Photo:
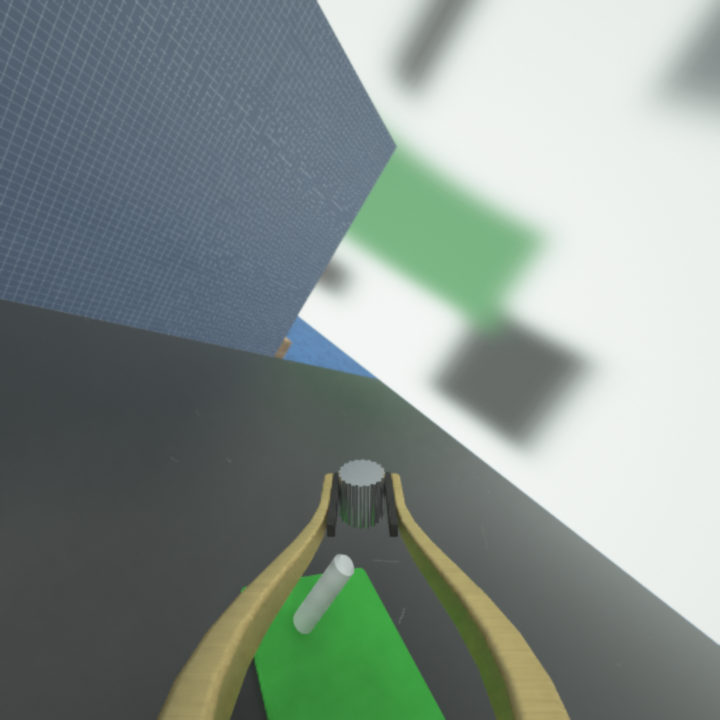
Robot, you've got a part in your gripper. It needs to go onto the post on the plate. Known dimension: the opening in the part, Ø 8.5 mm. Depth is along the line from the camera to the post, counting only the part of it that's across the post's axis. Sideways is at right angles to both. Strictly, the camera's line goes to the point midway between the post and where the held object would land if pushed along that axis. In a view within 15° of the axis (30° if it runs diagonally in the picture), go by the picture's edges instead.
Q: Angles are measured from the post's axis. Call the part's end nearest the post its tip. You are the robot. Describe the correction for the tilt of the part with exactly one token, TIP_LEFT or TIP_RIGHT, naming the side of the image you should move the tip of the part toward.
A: TIP_LEFT
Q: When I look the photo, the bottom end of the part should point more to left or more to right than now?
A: left
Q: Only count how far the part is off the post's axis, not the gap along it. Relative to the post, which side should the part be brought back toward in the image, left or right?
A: Right
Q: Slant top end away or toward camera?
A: away
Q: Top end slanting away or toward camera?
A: toward
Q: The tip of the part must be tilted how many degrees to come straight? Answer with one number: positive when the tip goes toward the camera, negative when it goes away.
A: +17°
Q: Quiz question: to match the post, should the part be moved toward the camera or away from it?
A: Toward it
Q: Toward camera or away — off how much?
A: 8.0 mm away from the camera.
